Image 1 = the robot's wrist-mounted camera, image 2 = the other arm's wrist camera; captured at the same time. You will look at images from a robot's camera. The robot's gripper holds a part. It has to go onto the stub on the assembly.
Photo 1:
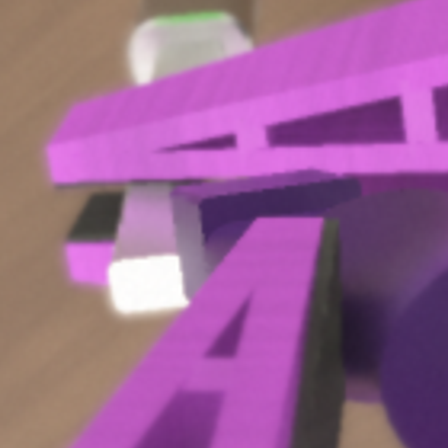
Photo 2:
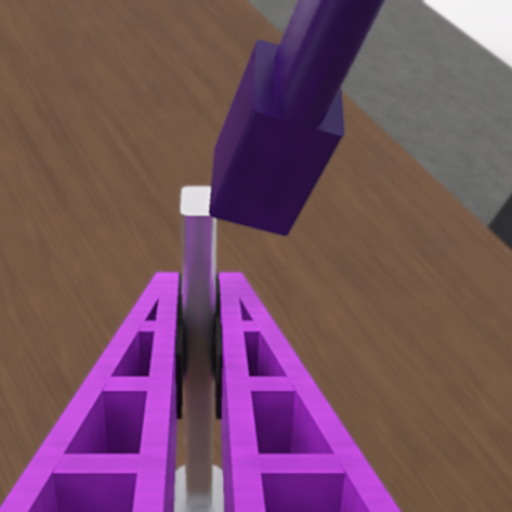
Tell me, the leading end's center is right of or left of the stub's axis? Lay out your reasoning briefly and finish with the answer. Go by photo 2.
Leading end at (249, 190), stub at (198, 200)
Gap along the axis ≈ 6.5 mm
Pushed straight on, it lands at (247, 238)
Its miss has a component of 49.5 px right
Scale that way ≈ 8.05 px/mm
Offset = 49.5 / 8.05 = 6.1 mm
=> right
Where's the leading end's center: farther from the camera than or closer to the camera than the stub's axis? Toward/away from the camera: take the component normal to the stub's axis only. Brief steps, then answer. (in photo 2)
Photo 2: leading end at (249, 190), stub at (198, 200)
Photo 1: leading end at (251, 235), stub at (155, 283)
Let g be the gap along the axis, d the offset away from photo 2's camera, and s the offset to the right in photo 2
s ≈ 6.2 mm
In photo 2 it looks 1.1 mm out along the axis: 0.86 g + 0.5 d - 0.02 s = 1.1
In photo 1 it looks 6.8 mm across the axis (right is positive): -0.96 d - 0.27 s = 6.8
Solving: g = 6.6 mm, d = -8.8 mm
=> closer
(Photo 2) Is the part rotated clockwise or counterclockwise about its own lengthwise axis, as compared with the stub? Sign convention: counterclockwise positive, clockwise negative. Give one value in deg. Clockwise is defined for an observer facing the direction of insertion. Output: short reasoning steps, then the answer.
Across its leading end, its midline runs from (210, 180) to (288, 201)
Matched to the stub, that would run from (210, 181) to (288, 200)
So it's rolled about 2° clockwise
=> -2
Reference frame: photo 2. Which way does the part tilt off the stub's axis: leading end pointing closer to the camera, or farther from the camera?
farther
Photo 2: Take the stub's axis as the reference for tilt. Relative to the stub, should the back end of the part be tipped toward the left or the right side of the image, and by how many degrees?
Toward the left side, 17 degrees
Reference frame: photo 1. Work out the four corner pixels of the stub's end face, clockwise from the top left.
(107, 263), (195, 253), (203, 302), (116, 312)
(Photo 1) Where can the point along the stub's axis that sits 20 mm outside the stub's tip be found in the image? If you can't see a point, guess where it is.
(138, 390)
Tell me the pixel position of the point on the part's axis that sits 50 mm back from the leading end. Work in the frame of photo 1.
(401, 297)
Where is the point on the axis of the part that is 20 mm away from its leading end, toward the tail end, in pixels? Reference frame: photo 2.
(318, 44)
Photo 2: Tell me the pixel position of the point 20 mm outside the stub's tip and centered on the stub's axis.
(198, 46)
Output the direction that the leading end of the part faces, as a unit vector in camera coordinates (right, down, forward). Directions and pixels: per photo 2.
[-0.28, 0.59, 0.76]
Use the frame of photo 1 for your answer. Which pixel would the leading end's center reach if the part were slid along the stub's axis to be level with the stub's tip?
(253, 205)
